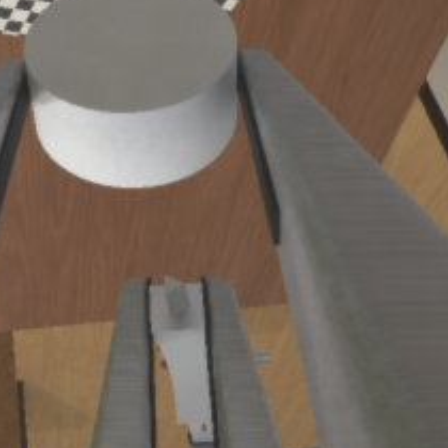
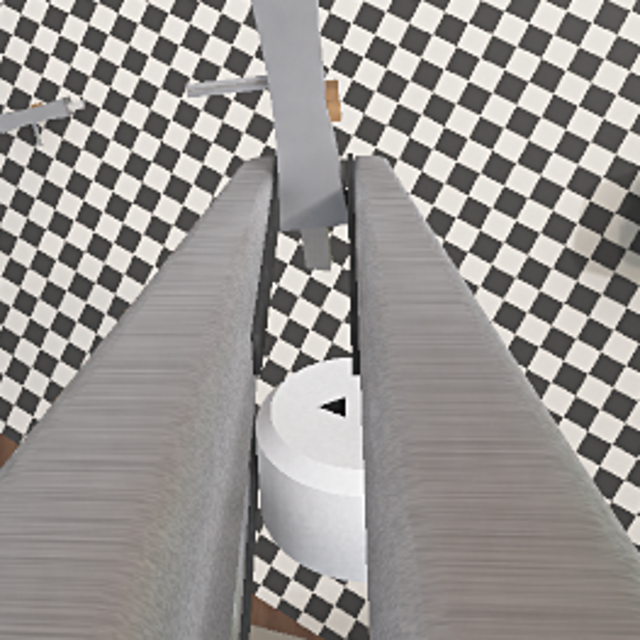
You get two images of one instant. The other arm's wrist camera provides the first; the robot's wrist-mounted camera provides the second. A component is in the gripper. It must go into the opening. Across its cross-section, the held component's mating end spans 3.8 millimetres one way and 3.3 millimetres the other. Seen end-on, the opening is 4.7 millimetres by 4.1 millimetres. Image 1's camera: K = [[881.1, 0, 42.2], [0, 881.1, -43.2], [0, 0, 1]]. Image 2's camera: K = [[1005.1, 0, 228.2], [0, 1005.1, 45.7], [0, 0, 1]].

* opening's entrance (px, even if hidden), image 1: (156, 119)
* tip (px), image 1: (171, 283)
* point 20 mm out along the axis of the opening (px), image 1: (162, 209)
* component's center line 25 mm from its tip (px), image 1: (189, 361)
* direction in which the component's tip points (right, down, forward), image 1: [-0.22, -0.77, -0.60]
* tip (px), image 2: (323, 267)
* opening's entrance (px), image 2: (336, 406)
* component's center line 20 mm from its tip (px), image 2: (302, 116)
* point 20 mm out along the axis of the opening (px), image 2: (331, 282)
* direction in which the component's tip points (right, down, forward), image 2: [0.15, 0.97, 0.19]
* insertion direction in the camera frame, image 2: [0.06, 0.96, 0.28]
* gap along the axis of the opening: 27.3 mm
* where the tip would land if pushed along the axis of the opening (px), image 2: (331, 448)
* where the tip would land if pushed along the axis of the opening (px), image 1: (163, 163)
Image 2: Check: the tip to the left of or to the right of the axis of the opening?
left
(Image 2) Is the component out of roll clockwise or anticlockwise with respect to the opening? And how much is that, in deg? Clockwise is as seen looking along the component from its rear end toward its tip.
Can't tell exactly from this view: probably between 4 degrees clockwise and 24 degrees anticlockwise. I'd look again from closer, or from another side.
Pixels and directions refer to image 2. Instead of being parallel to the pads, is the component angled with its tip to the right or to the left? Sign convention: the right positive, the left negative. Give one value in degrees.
5
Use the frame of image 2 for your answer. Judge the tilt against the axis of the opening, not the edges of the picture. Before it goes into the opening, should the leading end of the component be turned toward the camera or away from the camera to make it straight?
away
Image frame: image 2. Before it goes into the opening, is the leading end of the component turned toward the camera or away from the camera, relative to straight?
toward
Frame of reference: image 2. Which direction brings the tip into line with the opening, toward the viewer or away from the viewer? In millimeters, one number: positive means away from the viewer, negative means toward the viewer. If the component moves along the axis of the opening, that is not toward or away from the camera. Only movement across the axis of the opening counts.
8.8
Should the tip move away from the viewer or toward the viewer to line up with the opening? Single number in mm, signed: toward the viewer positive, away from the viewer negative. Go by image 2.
-8.8
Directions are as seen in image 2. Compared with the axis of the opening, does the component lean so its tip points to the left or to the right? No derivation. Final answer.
right
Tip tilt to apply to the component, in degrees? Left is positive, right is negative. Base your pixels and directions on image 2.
+5°
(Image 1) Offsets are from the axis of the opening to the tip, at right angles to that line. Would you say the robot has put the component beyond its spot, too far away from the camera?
No
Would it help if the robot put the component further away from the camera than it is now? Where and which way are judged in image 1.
Yes
